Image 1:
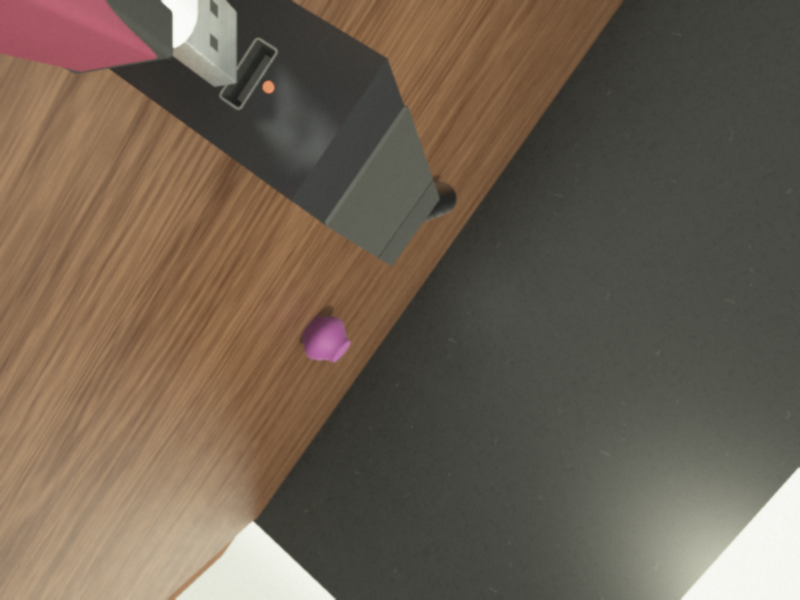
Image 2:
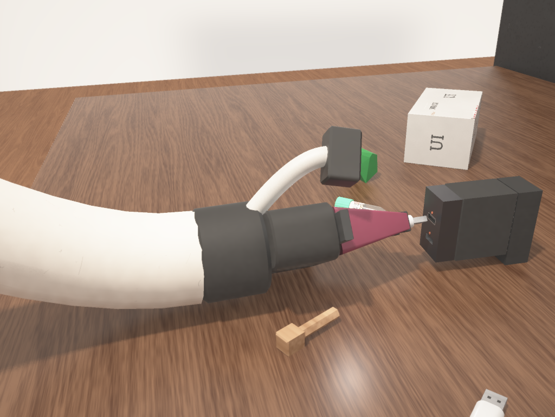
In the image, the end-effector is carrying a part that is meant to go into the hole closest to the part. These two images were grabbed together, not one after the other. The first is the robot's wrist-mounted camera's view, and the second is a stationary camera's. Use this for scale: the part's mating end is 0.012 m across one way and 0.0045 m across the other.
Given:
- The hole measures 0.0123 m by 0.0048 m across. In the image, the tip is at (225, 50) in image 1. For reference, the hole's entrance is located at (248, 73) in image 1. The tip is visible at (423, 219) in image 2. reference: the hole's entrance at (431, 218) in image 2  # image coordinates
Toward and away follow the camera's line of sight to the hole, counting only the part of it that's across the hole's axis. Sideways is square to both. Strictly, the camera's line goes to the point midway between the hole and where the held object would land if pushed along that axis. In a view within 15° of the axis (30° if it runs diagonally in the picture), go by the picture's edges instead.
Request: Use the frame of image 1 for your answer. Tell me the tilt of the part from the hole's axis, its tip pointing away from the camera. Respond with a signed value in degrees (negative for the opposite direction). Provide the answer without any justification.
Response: 0

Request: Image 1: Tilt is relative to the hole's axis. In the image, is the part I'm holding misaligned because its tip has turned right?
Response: Yes

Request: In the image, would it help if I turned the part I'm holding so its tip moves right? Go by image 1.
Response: No

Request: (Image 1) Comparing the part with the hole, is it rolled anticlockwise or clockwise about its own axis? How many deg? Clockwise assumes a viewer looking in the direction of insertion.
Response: 36° anticlockwise

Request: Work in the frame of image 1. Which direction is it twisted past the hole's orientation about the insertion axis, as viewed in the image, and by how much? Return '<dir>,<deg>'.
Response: counterclockwise,36

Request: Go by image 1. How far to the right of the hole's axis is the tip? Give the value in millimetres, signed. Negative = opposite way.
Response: 0.0

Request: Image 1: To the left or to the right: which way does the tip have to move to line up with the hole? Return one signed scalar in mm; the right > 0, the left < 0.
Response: 0.0
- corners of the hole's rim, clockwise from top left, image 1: (257, 38), (276, 51), (239, 108), (220, 95)
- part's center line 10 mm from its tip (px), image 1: (180, 8)
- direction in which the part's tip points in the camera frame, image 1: [0.24, 0.00, 0.97]
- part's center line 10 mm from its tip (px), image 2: (412, 221)
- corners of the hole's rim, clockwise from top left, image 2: (428, 212), (435, 219), (434, 224), (427, 217)
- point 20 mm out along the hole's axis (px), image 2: (407, 221)
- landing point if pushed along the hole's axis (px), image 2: (431, 218)
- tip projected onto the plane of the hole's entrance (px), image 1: (248, 73)
